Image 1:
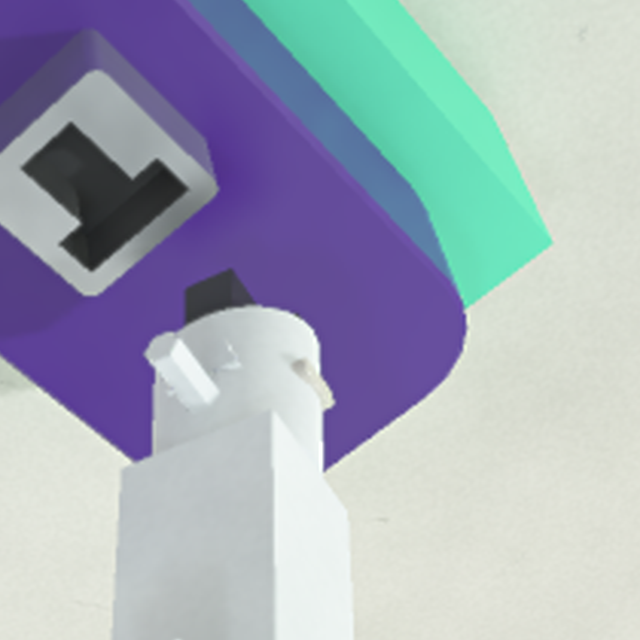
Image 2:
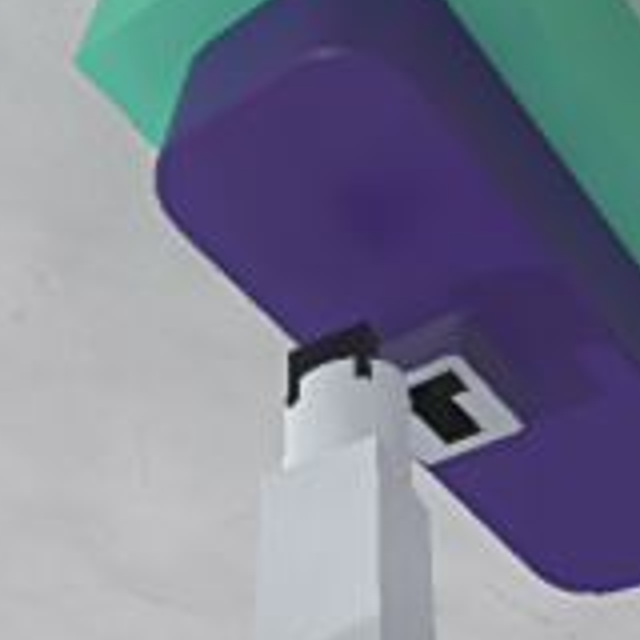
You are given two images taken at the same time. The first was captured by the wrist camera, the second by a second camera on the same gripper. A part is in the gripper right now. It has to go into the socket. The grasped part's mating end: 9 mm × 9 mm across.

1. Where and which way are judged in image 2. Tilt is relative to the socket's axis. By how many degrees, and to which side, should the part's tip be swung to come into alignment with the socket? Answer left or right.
8 degrees, right

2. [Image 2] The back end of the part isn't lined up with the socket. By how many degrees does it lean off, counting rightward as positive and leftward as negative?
+8°

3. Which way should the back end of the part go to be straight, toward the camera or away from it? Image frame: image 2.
Away from the camera, by 6°.

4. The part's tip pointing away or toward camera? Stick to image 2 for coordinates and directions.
away

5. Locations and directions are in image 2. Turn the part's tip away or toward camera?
toward

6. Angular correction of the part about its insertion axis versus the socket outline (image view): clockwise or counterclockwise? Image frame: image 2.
counterclockwise

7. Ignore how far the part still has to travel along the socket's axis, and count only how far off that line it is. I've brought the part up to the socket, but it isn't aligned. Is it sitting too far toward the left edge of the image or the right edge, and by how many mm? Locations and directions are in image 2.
The left edge, 11 mm

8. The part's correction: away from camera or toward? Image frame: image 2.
Away from the camera.
